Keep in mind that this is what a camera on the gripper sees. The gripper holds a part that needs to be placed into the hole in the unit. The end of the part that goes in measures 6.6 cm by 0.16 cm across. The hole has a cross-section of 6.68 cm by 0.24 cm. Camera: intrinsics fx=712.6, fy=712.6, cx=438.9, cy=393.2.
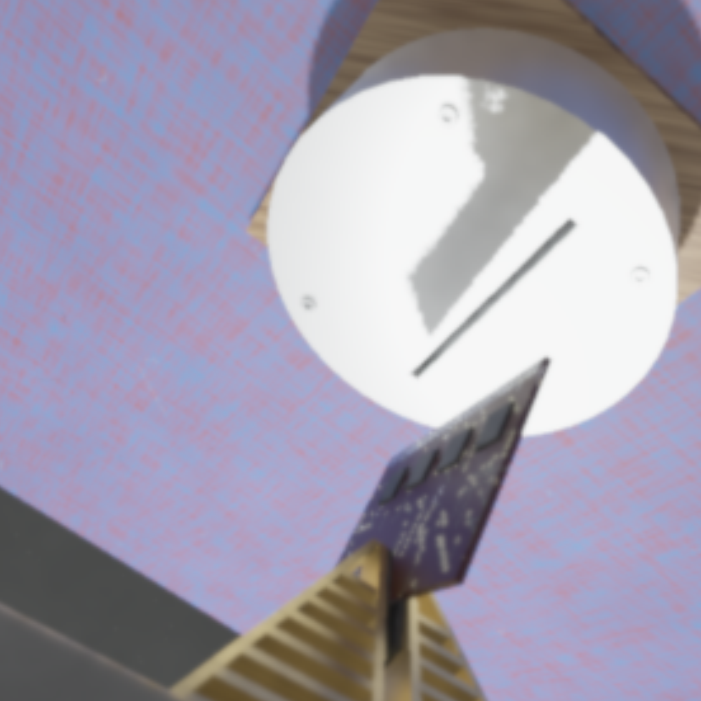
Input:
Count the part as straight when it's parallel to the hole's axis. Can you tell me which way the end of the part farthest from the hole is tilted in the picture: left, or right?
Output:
Left

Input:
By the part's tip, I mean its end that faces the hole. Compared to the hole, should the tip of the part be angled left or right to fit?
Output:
Left.

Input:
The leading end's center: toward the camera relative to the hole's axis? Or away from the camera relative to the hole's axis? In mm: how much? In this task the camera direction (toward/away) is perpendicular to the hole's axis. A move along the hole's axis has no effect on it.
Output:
0.9 mm away

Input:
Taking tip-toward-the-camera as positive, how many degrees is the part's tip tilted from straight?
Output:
11 degrees

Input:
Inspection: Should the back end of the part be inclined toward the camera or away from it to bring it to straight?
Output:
The back end should be inclined 11° toward the camera.

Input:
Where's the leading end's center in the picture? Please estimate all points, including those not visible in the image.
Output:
(458, 416)

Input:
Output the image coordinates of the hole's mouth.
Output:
(483, 308)

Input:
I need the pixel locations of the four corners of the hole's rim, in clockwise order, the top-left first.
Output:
(411, 373), (568, 219), (576, 226), (418, 378)

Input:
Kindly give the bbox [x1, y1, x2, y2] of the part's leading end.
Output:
[393, 356, 549, 459]

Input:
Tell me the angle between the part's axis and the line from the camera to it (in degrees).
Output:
58

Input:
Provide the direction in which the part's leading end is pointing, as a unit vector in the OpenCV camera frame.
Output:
[0.38, -0.75, 0.55]

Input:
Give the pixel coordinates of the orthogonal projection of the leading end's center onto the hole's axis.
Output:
(446, 408)

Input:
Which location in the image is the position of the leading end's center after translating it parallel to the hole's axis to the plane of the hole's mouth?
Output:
(494, 315)

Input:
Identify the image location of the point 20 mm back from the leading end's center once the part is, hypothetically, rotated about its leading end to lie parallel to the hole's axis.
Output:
(434, 486)
